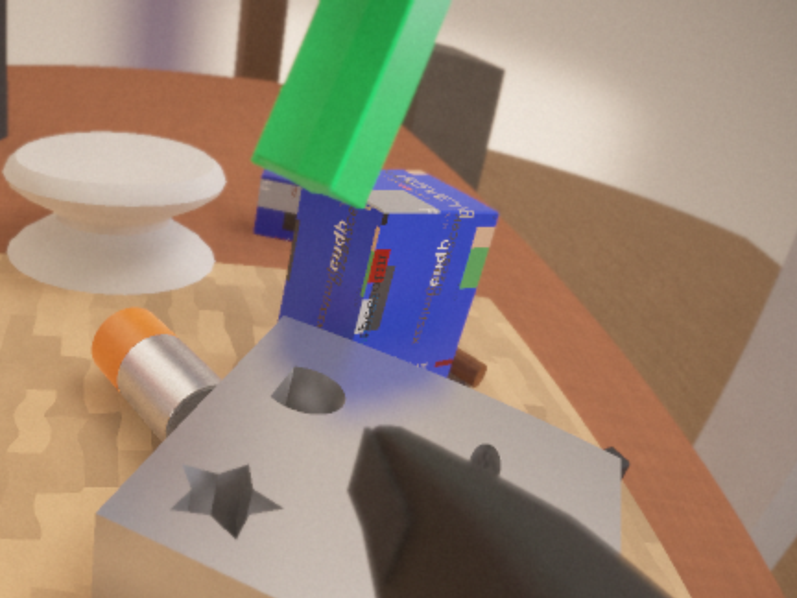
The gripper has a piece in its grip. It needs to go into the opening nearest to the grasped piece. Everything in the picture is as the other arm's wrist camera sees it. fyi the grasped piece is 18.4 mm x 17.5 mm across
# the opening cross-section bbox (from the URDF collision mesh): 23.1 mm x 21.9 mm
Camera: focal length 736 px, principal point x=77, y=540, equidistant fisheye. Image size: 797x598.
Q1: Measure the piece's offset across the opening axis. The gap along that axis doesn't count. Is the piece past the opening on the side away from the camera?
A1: No
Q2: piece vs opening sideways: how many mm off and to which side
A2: 3.0 mm, right
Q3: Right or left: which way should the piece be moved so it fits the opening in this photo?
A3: left
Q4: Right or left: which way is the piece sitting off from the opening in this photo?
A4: right
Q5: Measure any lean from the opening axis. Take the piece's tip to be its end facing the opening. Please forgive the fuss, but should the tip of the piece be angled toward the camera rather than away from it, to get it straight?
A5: No
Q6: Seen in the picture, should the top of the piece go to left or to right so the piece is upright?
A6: left
